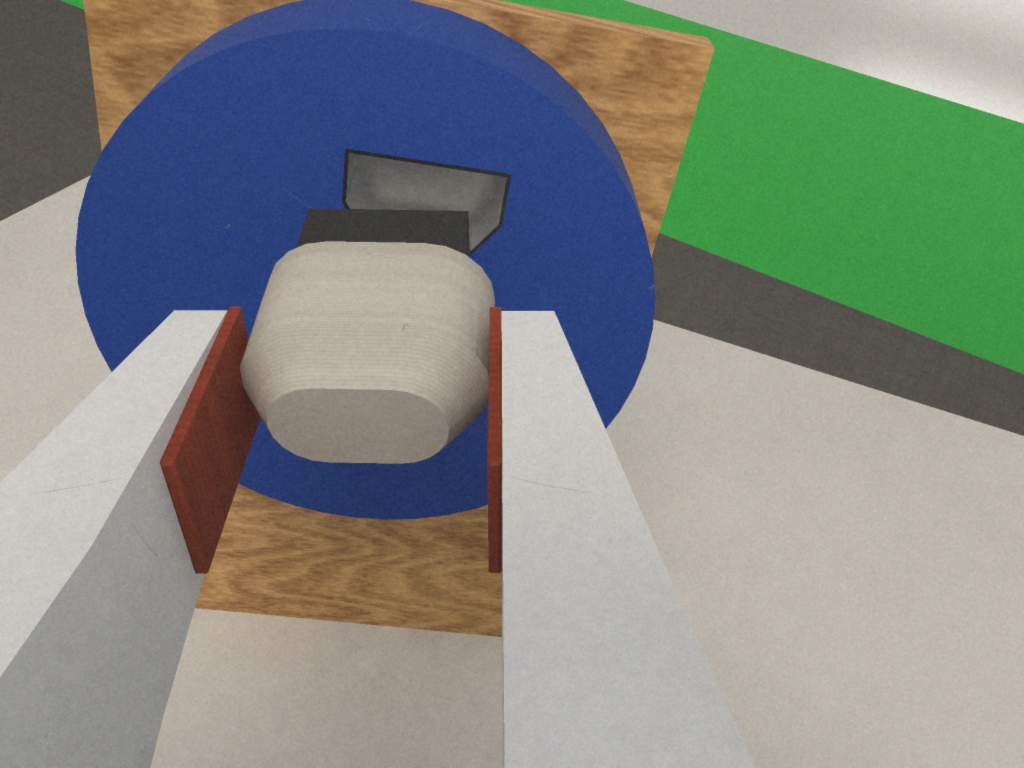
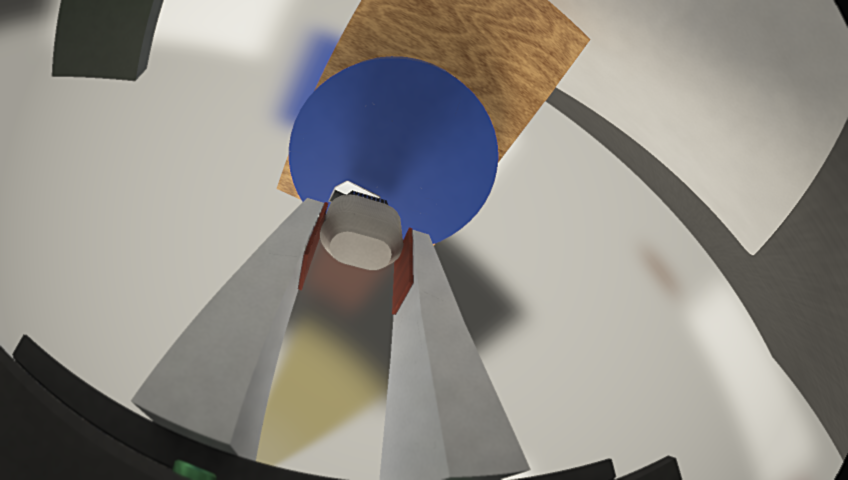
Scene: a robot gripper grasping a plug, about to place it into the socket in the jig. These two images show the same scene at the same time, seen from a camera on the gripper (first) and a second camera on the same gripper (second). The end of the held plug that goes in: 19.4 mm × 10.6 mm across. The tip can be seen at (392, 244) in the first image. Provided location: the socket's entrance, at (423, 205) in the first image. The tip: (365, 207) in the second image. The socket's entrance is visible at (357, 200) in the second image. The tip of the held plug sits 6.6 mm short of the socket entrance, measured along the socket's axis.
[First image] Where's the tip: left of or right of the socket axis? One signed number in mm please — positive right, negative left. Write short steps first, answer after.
Tip at (392, 244), socket at (423, 205)
Gap along the axis ≈ 6.6 mm
Pushed straight in, it lands at (397, 220)
Its miss has a component of 23.6 px left
Scale that way ≈ 7.71 px/mm
Offset = 23.6 / 7.71 = 3.1 mm
Answer: -3.1
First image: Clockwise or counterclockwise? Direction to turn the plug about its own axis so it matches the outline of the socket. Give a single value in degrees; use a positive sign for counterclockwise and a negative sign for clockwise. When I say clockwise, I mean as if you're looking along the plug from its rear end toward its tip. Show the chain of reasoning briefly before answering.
Across its tip, its midline runs from (315, 242) to (469, 245)
Matched to the socket, that would run from (314, 232) to (469, 255)
So it's rolled about 9° counterclockwise
Answer: -9
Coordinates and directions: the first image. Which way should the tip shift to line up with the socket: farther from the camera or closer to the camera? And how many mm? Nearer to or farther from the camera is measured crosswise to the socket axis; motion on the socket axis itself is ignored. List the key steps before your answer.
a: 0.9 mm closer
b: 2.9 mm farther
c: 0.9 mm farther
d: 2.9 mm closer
The first image: tip at (392, 244), socket at (423, 205)
The second image: tip at (365, 207), socket at (357, 200)
Let g be the gap along the axis, d the offset away from the first image's camera, and s the offset to the right in the first image
s ≈ -3.1 mm
In the first image it looks 5.4 mm out along the axis: 0.44 g + 0.9 d + 0.03 s = 5.4
In the second image it looks 1.7 mm out along the axis: 0.52 g - 0.83 d - 0.22 s = 1.7
Solving: g = 6.6 mm, d = 2.9 mm
Answer: d
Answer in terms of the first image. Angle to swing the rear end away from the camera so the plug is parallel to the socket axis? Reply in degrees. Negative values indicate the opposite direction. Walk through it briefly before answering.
Tip at (392, 244)
30 mm back along its center line: (359, 420)
If it were straight, that would be at (363, 390)
The difference has a component of 31.8 px farther from the camera
At about 7.69 px/mm, that's 31.8 / 7.69 = 4.1 mm
Its rear end leans asin(4.1 / 30) = 8° that way, so its tip points closer to the camera
Answer: -8
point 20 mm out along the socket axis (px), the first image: (411, 284)
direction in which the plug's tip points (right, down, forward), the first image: [0.02, -0.71, 0.70]
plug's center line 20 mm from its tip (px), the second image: (362, 233)
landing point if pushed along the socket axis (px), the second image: (367, 198)
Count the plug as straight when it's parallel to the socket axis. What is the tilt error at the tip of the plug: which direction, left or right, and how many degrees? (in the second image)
Left, 2°
